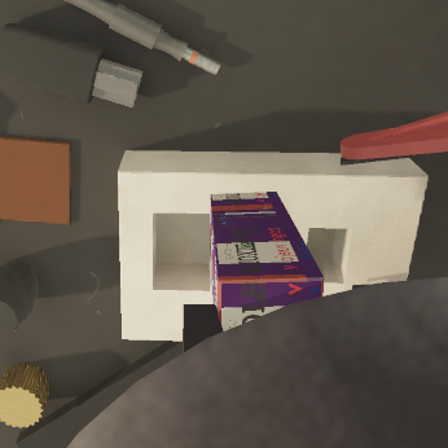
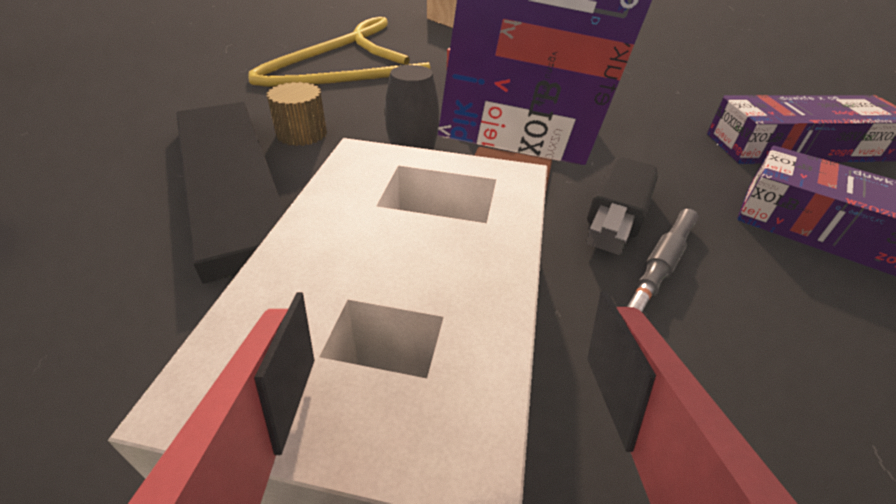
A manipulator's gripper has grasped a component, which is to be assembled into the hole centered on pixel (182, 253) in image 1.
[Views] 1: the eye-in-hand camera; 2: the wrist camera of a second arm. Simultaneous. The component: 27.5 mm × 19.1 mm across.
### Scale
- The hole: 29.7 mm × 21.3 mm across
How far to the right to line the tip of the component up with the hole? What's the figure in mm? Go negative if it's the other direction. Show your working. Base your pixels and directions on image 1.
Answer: Tip at (243, 238), hole at (182, 253)
Gap along the axis ≈ 30.6 mm
Pushed straight in, it lands at (237, 204)
Its miss has a component of 57.4 px to the right
Scale that way ≈ 2.89 px/mm
Offset = 57.4 / 2.89 = 19.9 mm
Final answer: -19.9

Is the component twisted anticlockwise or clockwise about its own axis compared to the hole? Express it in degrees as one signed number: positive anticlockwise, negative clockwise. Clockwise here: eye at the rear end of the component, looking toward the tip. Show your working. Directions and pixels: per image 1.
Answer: Across its tip, its midline runs from (212, 239) to (273, 237)
Matched to the hole, that would run from (212, 237) to (273, 239)
So it's rolled about 3° anticlockwise
Final answer: +3

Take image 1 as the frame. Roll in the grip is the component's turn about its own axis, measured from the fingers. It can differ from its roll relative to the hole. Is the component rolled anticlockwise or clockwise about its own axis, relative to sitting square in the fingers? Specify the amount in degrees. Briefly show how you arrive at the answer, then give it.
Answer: Across its tip, its midline runs from (212, 239) to (273, 237)
Square in the fingers, that would run from (212, 237) to (273, 238)
So it's rolled about 3° anticlockwise
Final answer: Anticlockwise, 3°

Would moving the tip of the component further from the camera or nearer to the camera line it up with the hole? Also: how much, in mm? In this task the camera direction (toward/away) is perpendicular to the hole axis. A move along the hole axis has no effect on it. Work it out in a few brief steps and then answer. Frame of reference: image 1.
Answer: Image 1: tip at (243, 238), hole at (182, 253)
Image 2: tip at (512, 128), hole at (439, 192)
Let g be the gap along the axis, d the offset away from image 1's camera, and s the offset to the right in image 1
s ≈ 19.9 mm
In image 1 it looks -5.0 mm out along the axis: 0.39 g + 0.92 d - 0.1 s = -5.0
In image 2 it looks 13.0 mm out along the axis: 0.82 g + 0.06 d - 0.57 s = 13.0
Solving: g = 30.9 mm, d = -16.4 mm
Final answer: Further, 16.4 mm

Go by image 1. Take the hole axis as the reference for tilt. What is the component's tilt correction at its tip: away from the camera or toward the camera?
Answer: The tip needs 6° toward the camera.

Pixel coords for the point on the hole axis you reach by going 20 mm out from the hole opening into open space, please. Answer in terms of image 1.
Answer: (181, 276)

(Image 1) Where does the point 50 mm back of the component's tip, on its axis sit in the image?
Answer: (257, 297)

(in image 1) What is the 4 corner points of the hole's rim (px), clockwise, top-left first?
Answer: (152, 212), (214, 213), (210, 291), (152, 289)

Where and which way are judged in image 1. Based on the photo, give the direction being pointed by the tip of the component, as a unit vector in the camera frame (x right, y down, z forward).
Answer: [0.07, -0.39, 0.92]

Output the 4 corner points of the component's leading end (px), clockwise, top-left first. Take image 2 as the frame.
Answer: (453, 96), (575, 121), (581, 165), (440, 136)

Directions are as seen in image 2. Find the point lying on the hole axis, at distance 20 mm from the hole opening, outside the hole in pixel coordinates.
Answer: (441, 125)

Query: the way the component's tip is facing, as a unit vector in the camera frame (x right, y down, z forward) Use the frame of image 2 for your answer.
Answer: [-0.14, 0.73, 0.67]

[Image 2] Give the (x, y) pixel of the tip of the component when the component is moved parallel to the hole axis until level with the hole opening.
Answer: (496, 244)

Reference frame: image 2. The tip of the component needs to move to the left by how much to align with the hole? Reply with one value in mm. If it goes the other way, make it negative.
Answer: +15.8

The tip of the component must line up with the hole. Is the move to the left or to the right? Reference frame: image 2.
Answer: Left
